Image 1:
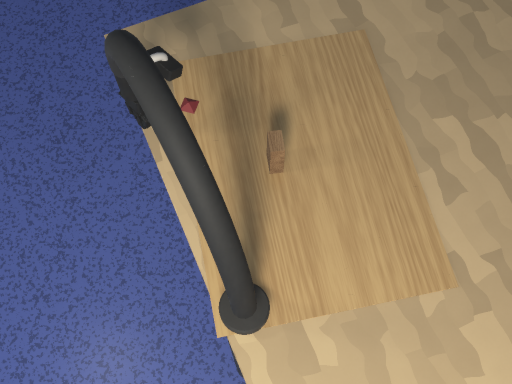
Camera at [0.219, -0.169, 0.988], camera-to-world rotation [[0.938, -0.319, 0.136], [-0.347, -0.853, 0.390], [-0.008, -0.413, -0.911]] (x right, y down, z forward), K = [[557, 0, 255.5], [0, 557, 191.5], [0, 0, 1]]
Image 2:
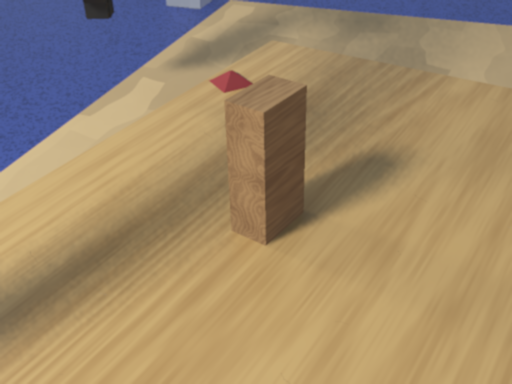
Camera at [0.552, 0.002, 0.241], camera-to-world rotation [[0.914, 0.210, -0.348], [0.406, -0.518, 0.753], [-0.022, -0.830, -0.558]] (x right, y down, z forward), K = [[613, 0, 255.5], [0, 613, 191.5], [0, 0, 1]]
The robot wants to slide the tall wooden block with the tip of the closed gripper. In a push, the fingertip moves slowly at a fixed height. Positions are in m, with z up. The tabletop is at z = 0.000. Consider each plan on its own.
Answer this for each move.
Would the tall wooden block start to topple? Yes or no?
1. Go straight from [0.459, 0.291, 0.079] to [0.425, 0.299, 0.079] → Yes
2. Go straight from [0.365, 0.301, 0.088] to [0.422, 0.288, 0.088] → Yes
